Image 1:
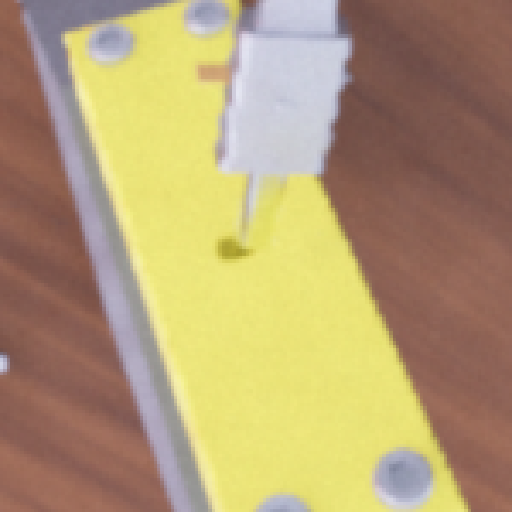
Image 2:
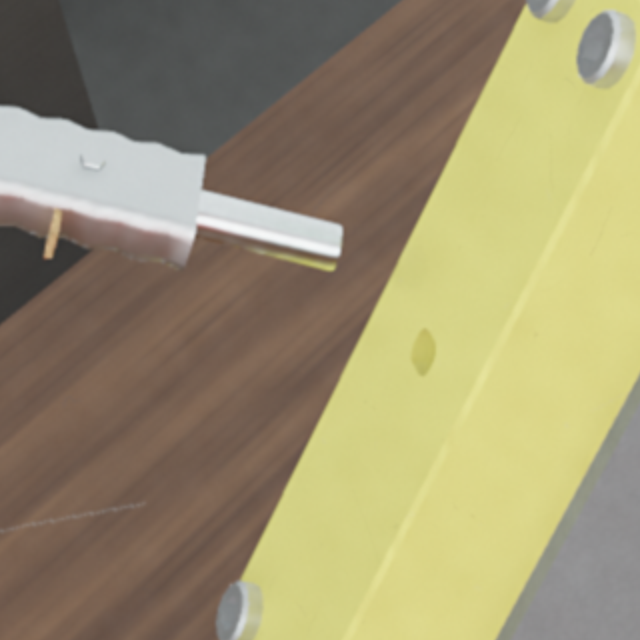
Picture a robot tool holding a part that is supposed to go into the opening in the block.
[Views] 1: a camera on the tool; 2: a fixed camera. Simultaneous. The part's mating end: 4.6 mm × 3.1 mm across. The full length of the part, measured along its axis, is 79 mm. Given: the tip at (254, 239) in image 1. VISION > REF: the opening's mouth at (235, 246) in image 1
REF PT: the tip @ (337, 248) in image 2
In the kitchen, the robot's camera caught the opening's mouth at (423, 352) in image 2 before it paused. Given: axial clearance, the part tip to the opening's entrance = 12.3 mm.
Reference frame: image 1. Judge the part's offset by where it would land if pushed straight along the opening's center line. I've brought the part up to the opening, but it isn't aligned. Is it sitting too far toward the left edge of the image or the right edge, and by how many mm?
The right edge, 2.3 mm
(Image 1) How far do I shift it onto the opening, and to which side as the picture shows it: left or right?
2.3 mm to the left
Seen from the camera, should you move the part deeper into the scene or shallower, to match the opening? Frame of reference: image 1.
Deeper
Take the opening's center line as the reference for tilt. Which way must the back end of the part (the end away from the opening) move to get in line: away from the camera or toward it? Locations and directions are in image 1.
Toward it
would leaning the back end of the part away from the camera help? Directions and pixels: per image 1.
no
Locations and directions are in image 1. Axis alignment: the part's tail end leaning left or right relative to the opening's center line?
right
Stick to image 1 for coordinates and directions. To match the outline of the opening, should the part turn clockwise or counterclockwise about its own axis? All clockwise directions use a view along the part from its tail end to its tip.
counterclockwise
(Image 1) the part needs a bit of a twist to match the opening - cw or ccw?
ccw
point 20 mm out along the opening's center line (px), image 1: (225, 153)
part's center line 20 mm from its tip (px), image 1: (278, 108)
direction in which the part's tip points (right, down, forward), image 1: [-0.17, 0.81, 0.56]
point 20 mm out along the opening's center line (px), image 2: (228, 298)
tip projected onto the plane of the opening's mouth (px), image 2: (455, 283)
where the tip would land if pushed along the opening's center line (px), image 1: (259, 293)
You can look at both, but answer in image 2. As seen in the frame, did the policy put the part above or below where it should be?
Above
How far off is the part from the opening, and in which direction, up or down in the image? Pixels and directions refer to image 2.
7.0 mm up
